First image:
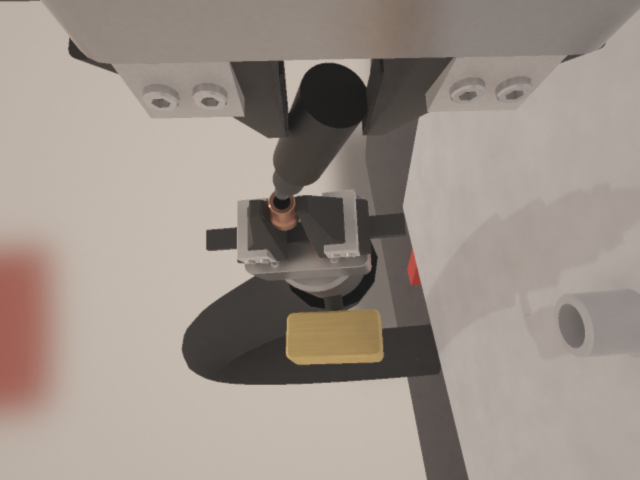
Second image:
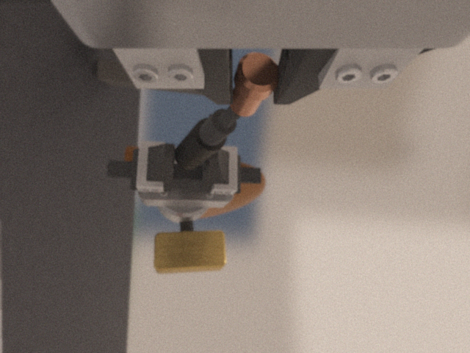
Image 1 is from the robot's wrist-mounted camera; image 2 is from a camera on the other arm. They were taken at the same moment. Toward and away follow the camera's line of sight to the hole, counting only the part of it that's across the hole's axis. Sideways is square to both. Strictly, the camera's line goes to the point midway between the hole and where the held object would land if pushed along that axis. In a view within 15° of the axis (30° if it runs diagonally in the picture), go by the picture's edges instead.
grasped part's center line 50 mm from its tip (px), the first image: (312, 137)
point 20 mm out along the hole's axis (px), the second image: (233, 123)
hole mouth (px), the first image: (281, 201)
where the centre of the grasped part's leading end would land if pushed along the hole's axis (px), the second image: (241, 100)
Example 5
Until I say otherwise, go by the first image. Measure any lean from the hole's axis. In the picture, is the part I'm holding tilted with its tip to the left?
Yes
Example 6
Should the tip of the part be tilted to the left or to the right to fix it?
The tip should be tilted to the right.
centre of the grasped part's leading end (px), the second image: (237, 108)
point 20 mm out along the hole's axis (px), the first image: (278, 185)
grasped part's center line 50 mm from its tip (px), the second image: (199, 144)
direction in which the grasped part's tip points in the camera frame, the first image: [-0.26, 0.22, 0.94]
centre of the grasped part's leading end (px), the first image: (282, 192)
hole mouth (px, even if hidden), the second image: (243, 103)
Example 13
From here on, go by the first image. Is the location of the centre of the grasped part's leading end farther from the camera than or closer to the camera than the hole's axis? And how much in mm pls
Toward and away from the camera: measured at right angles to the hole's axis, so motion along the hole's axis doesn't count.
farther, 1.2 mm
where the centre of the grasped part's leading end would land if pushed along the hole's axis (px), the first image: (283, 198)
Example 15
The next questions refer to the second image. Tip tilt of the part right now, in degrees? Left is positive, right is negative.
-12.5°
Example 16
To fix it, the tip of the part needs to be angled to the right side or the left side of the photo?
It needs to be angled to the left side.
